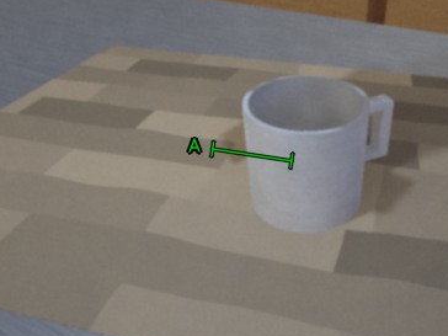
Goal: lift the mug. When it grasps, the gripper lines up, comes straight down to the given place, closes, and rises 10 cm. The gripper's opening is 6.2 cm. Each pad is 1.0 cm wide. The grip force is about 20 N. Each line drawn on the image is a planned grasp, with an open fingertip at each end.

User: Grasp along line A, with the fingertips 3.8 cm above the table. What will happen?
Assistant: It's held firmly, and lifts cleanly.
